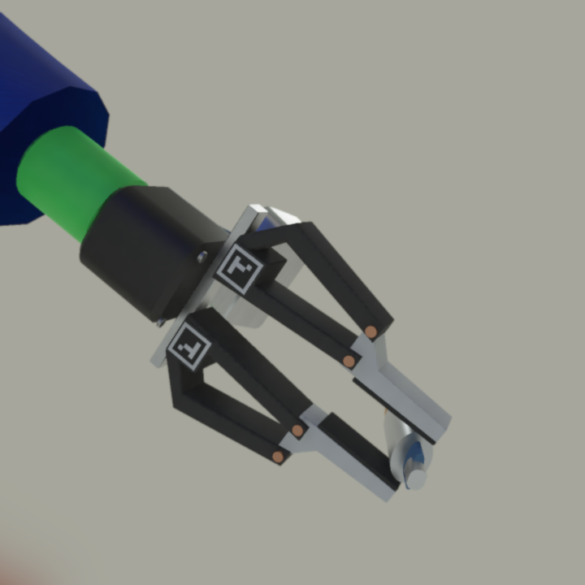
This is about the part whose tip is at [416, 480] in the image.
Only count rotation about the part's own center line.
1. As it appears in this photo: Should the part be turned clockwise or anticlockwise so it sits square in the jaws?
Clockwise
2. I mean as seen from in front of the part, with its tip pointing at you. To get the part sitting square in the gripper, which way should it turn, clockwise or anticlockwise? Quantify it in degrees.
Clockwise, 18 degrees
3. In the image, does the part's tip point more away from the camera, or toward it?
Toward
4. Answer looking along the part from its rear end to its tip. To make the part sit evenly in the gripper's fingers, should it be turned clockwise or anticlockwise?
Anticlockwise
